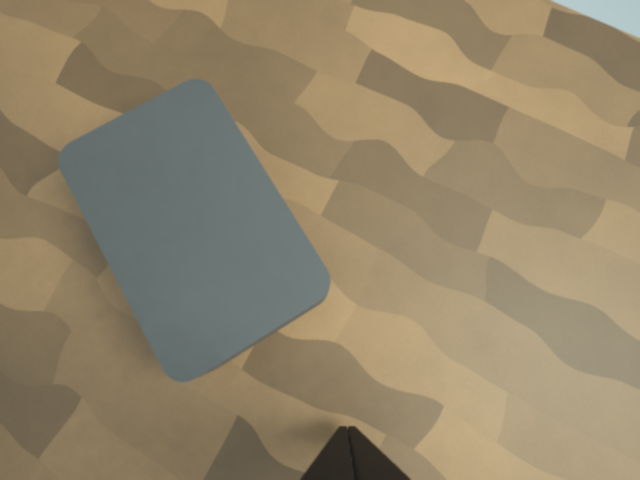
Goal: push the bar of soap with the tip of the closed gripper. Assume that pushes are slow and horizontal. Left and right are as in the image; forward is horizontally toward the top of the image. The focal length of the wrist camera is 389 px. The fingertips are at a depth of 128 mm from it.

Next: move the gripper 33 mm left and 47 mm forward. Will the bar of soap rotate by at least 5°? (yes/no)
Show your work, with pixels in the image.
The push goes from (346, 440) to (250, 295).
In the image, it goes mostly up.
The center of mass is at (201, 227). Projected to the push's height, it's at (207, 231).
The push's line passes through the center of mass.
Pushing up, through the center of mass, slides it with almost no turn.
Answer: no
